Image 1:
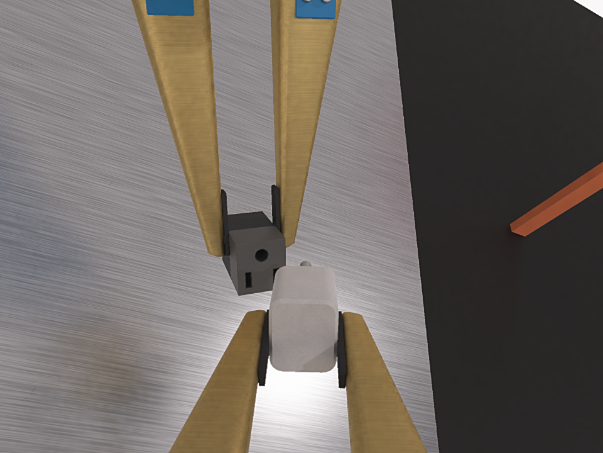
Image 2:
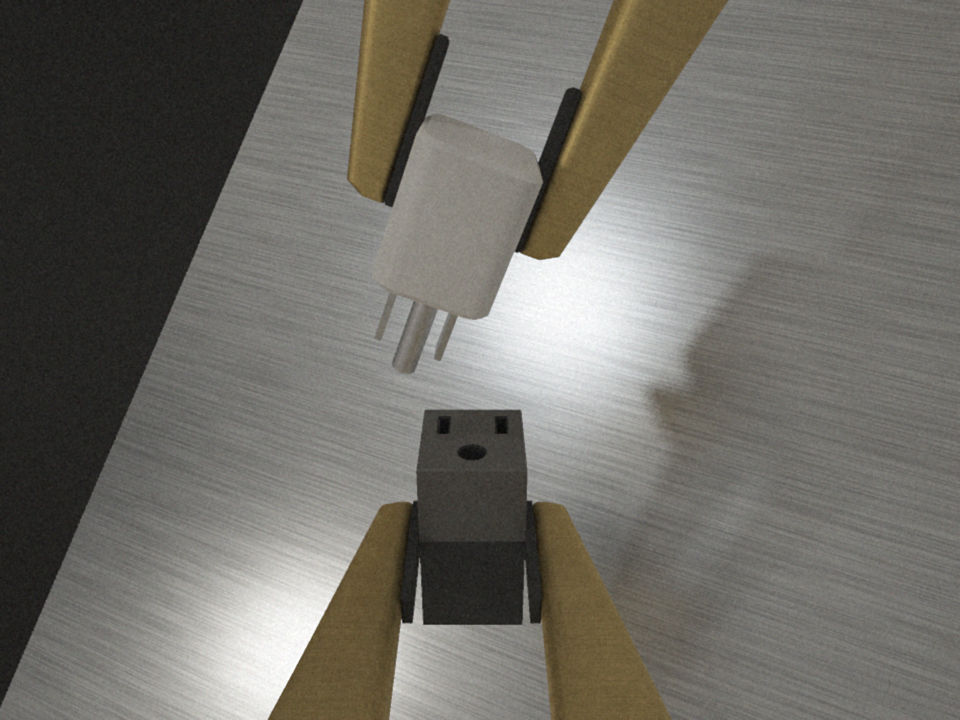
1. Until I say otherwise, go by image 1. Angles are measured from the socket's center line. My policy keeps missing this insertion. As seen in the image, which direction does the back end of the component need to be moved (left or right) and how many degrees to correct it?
Right, 20 degrees
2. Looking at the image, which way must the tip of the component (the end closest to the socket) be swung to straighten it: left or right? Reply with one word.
left
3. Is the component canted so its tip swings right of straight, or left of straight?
Right
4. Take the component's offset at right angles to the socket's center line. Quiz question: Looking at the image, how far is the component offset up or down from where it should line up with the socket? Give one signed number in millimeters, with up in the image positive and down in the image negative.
+1.8 mm
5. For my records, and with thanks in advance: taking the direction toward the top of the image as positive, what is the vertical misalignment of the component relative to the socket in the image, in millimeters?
+1.8 mm
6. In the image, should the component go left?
Yes
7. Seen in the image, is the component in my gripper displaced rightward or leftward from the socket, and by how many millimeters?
Rightward, 13.2 mm
